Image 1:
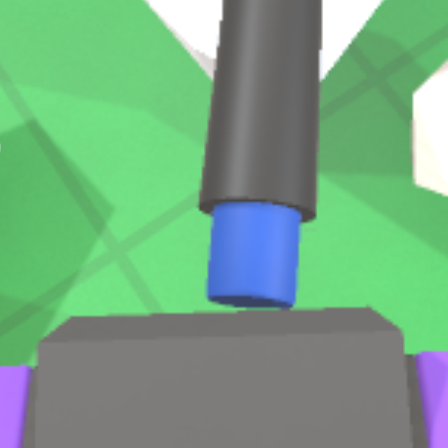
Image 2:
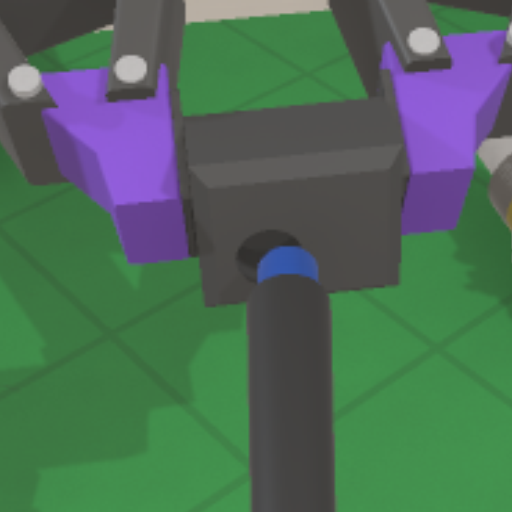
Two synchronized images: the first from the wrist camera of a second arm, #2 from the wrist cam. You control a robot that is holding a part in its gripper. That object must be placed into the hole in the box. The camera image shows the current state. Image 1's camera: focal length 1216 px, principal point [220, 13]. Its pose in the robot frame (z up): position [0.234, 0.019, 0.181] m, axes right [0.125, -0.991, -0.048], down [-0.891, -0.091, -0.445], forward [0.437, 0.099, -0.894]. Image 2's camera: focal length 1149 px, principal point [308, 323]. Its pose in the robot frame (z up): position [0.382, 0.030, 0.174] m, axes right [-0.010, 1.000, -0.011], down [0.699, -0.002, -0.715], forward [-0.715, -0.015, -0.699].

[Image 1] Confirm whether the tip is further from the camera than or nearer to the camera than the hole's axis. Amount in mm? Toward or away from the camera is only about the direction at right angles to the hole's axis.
0.4 mm further
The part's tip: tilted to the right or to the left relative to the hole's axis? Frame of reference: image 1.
Left
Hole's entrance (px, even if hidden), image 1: [275, 329]
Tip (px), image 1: [250, 302]
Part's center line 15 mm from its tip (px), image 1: [261, 148]
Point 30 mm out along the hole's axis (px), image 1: [262, 28]
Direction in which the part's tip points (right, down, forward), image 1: [-0.08, 0.93, -0.36]
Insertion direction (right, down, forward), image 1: [0.03, 0.93, -0.37]
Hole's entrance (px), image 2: [269, 258]
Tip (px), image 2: [288, 269]
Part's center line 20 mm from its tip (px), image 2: [290, 362]
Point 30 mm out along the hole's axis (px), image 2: [297, 401]
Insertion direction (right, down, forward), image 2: [-0.14, -0.63, 0.76]
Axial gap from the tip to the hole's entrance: 2.6 mm
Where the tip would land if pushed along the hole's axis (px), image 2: [285, 258]
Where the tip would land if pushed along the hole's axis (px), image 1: [251, 330]
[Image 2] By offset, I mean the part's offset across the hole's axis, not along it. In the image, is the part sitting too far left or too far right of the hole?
Right
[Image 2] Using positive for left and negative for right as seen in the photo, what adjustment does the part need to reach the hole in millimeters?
+2.2 mm
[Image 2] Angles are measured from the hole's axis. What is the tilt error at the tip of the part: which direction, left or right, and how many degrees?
Right, 6°
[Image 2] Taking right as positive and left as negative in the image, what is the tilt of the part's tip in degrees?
6°
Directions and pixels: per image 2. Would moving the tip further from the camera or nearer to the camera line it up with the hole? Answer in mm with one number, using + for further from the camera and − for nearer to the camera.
-0.7
